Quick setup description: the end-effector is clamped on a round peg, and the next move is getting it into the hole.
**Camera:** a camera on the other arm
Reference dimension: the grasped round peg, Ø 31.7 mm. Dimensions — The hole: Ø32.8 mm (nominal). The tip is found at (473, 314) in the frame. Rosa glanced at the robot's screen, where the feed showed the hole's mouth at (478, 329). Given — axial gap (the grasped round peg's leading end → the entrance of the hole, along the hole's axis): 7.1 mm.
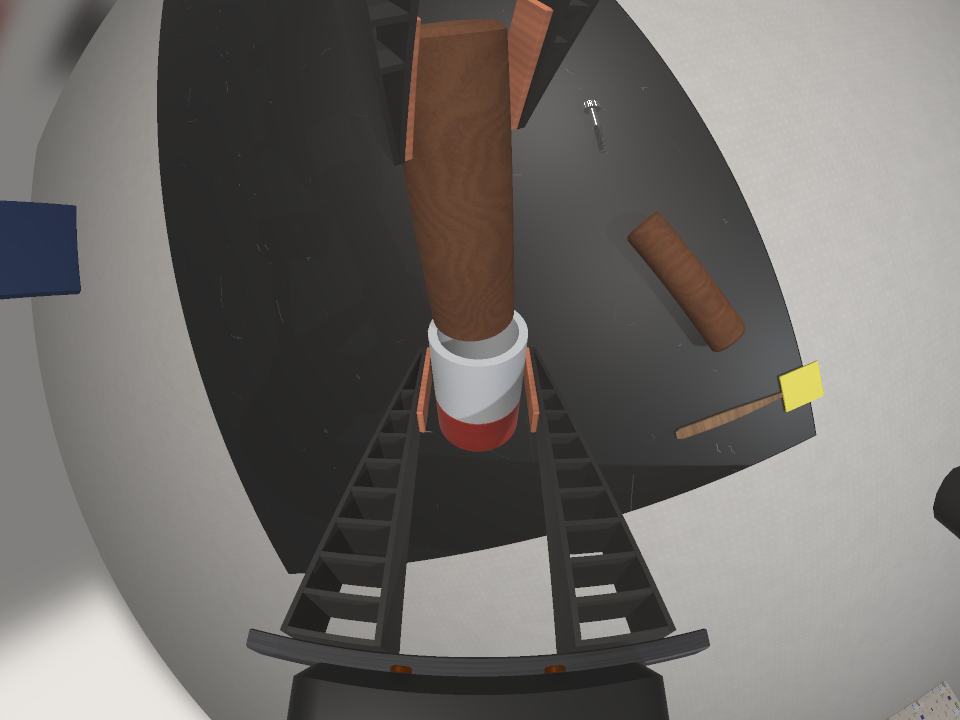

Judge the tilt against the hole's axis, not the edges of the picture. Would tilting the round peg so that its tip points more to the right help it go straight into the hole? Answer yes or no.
no
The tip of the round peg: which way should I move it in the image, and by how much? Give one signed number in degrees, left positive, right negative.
4°
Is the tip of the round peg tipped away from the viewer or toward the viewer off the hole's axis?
Away
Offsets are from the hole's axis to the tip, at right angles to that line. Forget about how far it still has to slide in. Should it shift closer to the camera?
Yes
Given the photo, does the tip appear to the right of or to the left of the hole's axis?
Left
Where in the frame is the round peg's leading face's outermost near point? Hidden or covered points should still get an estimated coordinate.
(473, 340)
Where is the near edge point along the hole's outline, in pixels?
(478, 359)
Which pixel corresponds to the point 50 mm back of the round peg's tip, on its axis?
(461, 200)
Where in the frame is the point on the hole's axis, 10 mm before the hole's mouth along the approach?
(478, 310)
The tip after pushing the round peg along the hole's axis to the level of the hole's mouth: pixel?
(473, 327)
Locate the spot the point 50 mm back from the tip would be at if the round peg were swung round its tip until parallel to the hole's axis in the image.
(472, 194)
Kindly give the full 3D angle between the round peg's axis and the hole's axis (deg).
7°
